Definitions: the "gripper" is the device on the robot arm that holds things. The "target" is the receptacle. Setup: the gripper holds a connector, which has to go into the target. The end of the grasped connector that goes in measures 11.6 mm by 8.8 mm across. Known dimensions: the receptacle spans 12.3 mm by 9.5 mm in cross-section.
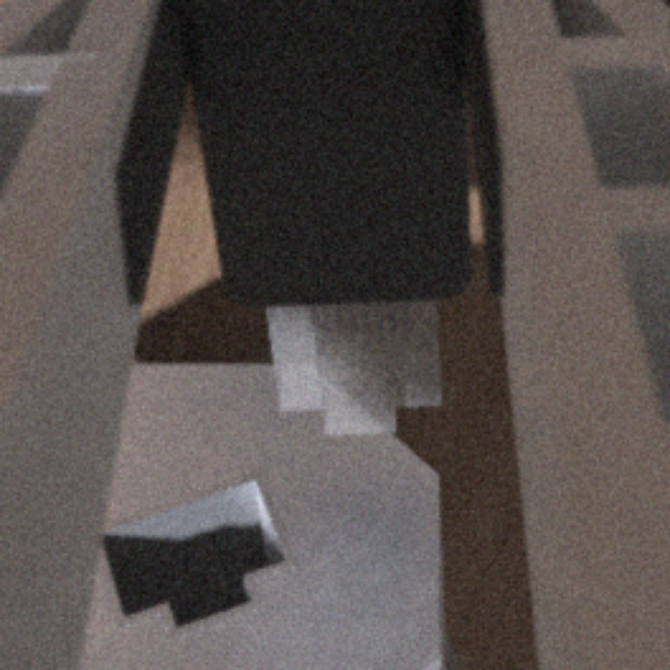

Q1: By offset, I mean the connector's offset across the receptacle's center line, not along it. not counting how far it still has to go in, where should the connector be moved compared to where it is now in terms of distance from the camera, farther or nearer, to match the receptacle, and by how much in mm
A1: nearer, 6 mm
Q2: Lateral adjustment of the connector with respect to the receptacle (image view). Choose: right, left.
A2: Left
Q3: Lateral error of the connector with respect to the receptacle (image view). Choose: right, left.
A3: Right
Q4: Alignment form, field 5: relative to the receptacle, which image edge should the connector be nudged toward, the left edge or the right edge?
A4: Left edge
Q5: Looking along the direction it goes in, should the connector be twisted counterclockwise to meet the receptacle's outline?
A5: Yes.
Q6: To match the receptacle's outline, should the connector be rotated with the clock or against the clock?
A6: against
